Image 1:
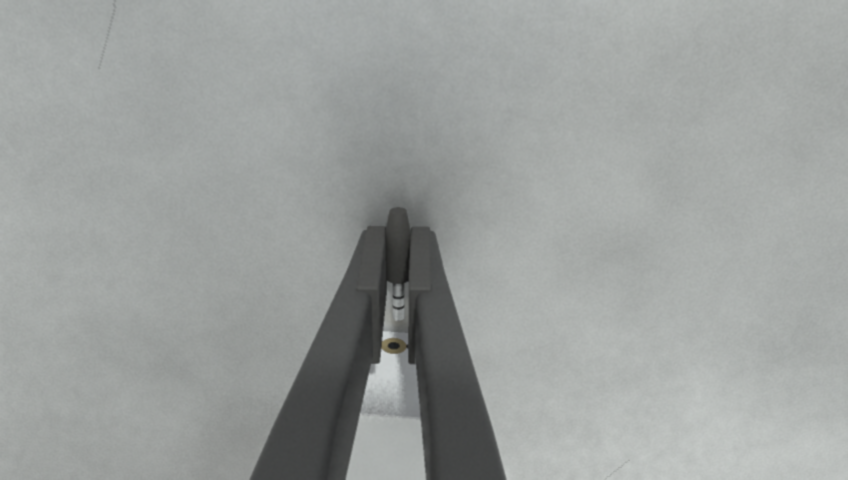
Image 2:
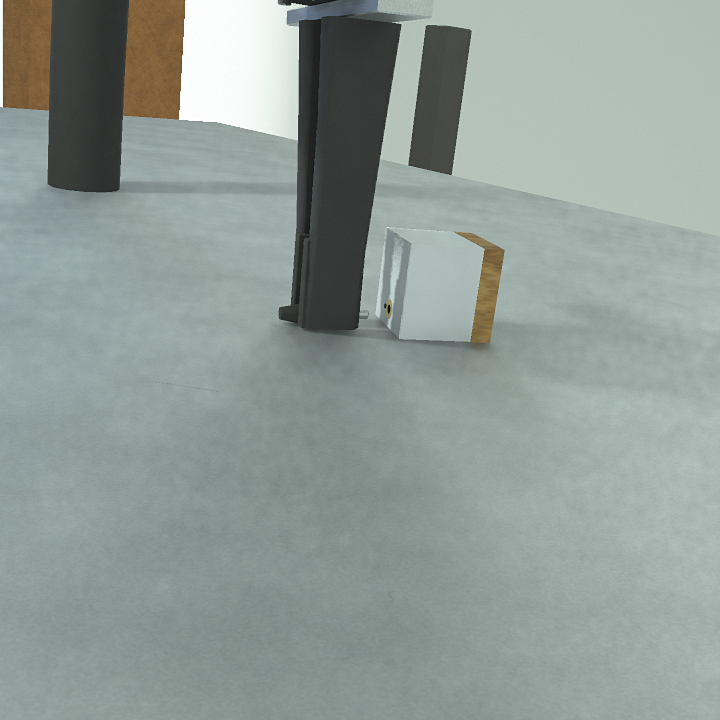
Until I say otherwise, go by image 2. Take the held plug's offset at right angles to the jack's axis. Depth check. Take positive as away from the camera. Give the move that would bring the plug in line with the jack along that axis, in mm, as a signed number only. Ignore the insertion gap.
-2

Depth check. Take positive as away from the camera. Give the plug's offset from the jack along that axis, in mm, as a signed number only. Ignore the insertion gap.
+2

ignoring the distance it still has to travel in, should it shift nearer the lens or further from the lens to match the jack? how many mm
nearer the lens, 2 mm

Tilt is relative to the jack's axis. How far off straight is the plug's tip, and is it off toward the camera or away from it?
3°, away from the camera

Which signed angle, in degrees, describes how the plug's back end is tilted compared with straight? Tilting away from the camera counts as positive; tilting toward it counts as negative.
-3°

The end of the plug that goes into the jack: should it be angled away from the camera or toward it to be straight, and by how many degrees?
Toward the camera, 3°

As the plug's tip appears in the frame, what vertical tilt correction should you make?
Tip tilted down

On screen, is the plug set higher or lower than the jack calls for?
lower
